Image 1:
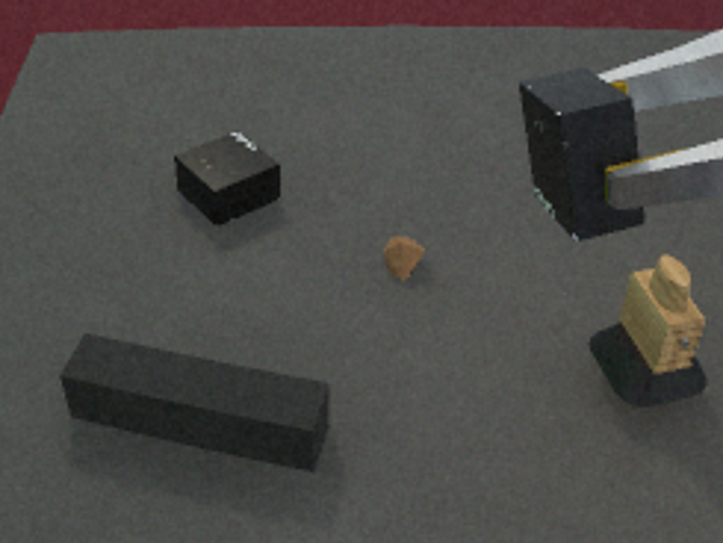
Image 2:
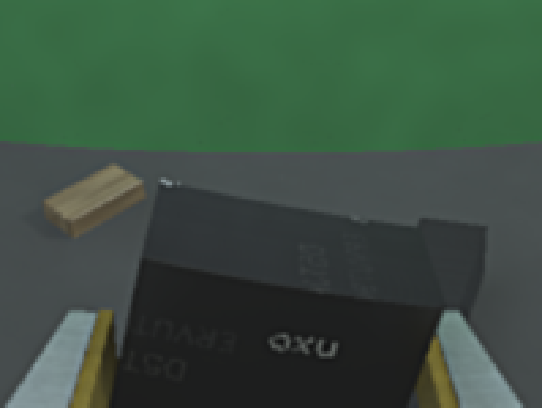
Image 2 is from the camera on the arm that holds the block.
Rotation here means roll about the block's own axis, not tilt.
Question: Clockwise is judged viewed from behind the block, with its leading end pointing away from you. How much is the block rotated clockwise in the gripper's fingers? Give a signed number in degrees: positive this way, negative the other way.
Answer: 13
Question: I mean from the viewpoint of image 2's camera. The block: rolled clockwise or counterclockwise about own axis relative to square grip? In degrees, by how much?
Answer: clockwise, 13 degrees
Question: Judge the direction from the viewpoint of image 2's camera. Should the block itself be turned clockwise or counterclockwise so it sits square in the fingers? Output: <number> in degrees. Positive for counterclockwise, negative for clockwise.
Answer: 13
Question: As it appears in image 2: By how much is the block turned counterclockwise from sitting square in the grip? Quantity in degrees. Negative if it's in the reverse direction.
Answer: -13
